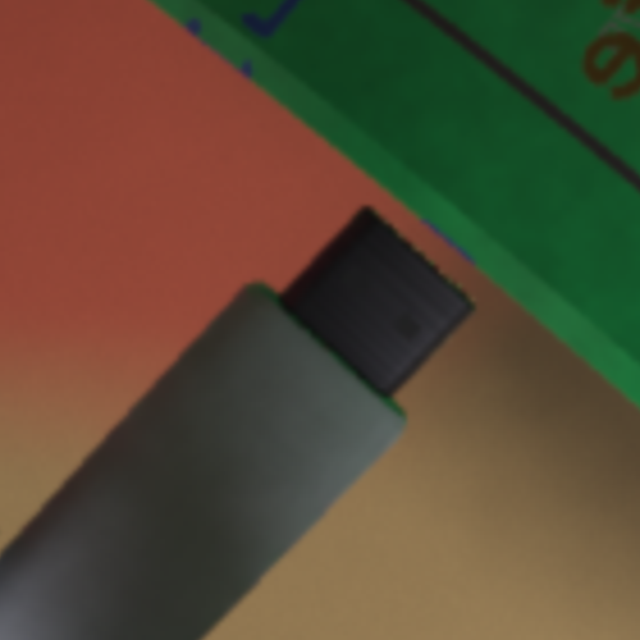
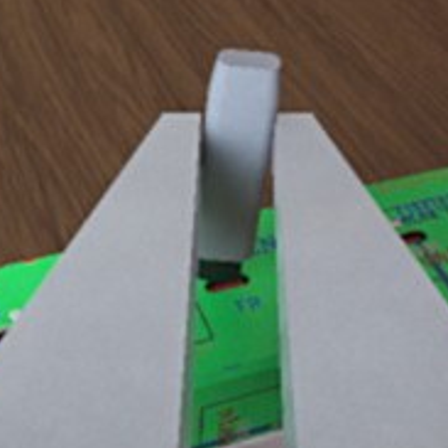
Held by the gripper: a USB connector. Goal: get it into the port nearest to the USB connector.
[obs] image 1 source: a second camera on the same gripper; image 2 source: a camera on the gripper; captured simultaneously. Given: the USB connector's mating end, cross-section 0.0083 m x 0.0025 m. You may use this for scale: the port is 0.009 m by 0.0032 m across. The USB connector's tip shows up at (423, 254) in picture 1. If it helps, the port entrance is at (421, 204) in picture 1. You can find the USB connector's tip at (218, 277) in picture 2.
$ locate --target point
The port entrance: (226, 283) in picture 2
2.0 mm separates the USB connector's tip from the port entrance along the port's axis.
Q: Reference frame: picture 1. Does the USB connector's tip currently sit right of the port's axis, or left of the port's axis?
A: right
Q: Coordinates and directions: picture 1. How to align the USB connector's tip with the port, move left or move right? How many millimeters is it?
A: 2 mm left
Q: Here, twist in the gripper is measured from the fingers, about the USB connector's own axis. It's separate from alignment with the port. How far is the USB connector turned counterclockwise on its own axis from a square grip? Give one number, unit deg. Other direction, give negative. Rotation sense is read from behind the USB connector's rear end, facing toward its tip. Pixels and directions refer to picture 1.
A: 0
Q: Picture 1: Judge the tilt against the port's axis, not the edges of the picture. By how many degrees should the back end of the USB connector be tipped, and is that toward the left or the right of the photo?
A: 4°, toward the right.
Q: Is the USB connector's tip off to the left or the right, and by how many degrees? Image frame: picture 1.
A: The right, 4°
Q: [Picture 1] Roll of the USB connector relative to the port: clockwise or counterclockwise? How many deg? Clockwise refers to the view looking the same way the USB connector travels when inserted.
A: 21 degrees clockwise
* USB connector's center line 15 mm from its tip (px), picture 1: (232, 455)
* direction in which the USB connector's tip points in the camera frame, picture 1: [0.67, -0.68, -0.28]
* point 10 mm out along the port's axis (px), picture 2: (229, 243)
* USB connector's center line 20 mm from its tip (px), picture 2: (230, 195)
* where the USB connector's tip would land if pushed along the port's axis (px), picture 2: (217, 285)
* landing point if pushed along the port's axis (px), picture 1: (447, 225)
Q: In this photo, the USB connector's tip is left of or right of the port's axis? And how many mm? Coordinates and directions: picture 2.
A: 2 mm left
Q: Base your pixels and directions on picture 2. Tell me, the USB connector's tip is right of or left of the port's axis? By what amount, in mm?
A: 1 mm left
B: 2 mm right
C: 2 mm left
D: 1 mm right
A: C
